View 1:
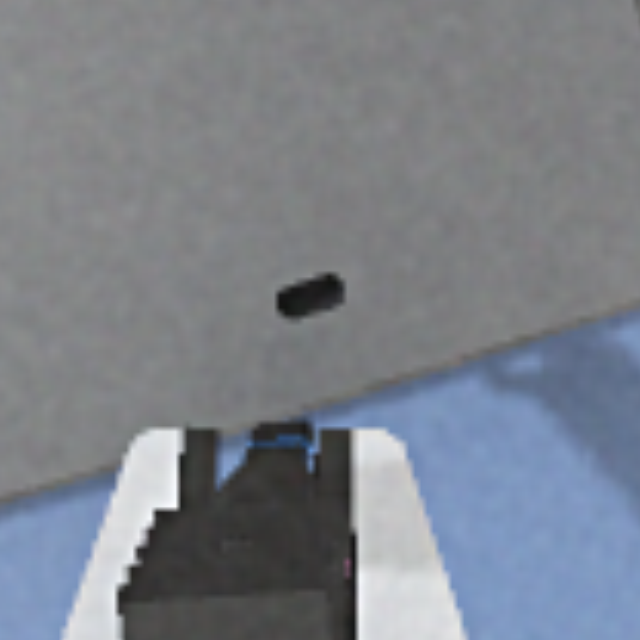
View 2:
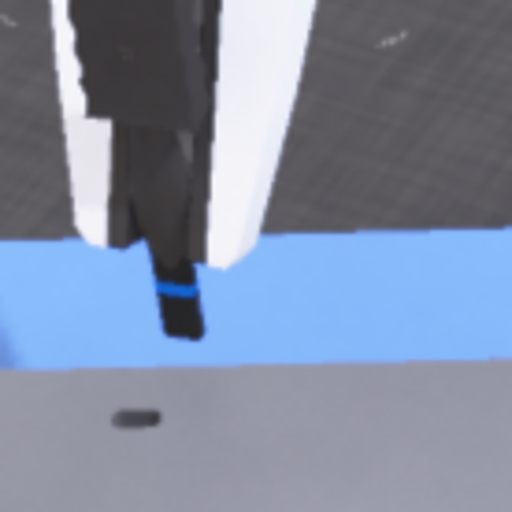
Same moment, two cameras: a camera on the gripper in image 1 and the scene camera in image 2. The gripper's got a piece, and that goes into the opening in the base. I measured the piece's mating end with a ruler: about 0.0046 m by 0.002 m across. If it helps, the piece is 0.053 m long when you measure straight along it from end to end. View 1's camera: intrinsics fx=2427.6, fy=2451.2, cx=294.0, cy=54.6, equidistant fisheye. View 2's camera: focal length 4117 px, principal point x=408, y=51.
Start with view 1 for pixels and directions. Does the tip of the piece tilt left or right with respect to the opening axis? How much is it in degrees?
right, 1 deg
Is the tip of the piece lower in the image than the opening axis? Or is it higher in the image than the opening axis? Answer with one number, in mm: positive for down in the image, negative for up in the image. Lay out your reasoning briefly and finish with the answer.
Tip at x=283, y=434, opening at x=311, y=297
Gap along the axis ≈ 4.1 mm
Pushed straight in, it lands at x=285, y=421
Its miss has a component of 124.3 px down in the image
Scale that way ≈ 13.09 px/mm
Offset = 124.3 / 13.09 = 9.5 mm
Answer: 9.5
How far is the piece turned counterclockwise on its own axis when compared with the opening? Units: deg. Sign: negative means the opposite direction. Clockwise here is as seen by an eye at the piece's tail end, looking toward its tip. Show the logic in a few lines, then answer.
Across its tip, its midline runs from x=252, y=436 to x=314, y=431
Matched to the opening, that would run from x=253, y=443 to x=312, y=425
So it's rolled about 13° clockwise
Answer: -13
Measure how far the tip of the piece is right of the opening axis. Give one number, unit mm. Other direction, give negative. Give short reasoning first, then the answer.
Tip at x=283, y=434, opening at x=311, y=297
Gap along the axis ≈ 4.1 mm
Pushed straight in, it lands at x=285, y=421
Its miss has a component of 25.8 px left
Scale that way ≈ 13.27 px/mm
Offset = 25.8 / 13.27 = 1.9 mm
Answer: -1.9
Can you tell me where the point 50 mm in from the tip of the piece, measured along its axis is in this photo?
x=231, y=620
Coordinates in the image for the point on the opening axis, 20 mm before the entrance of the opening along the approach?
x=304, y=351
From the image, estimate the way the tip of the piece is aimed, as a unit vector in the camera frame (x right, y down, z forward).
[0.05, -0.05, 1.00]
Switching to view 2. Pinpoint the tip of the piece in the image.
x=184, y=332
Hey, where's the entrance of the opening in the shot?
x=136, y=418
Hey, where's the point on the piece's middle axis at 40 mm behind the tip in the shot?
x=138, y=55
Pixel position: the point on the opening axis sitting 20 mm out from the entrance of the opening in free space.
x=111, y=280
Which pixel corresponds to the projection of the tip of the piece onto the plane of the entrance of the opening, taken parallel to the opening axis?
x=189, y=360
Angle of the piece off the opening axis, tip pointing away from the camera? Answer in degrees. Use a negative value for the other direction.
2
